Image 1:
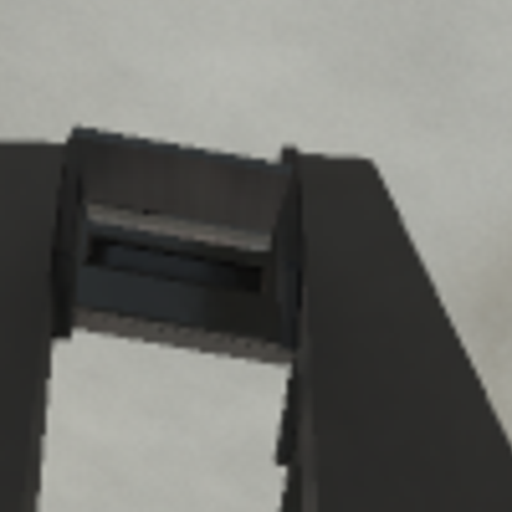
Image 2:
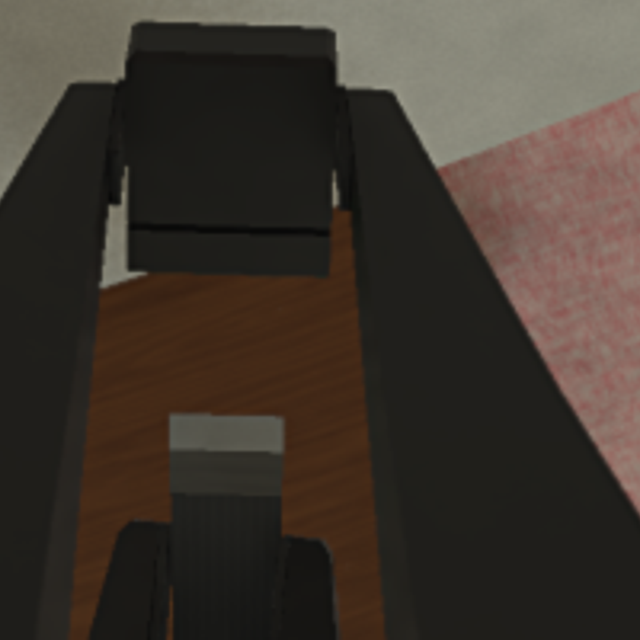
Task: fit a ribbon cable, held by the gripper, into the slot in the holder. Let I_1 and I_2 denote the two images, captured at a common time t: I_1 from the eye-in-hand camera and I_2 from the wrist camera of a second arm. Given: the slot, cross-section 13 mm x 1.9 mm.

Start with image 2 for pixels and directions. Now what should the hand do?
It's lined up and straight, so guide it straight in.
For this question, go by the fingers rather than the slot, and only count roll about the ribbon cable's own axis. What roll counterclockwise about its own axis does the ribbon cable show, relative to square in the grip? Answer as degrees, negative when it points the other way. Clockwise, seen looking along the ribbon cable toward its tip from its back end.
-8
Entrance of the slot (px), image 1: x=176, y=264
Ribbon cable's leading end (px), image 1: x=179, y=229
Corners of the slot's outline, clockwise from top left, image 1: x=91, y=236, x=265, y=267, x=261, y=292, x=86, y=261
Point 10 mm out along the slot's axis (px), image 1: x=176, y=251
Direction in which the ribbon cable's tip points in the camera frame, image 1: [-0.14, 0.31, 0.94]
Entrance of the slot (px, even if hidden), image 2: x=229, y=255
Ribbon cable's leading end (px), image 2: x=226, y=418
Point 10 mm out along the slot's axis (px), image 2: x=228, y=338
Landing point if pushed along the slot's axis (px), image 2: x=228, y=253
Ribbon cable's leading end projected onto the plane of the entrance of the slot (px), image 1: x=178, y=259
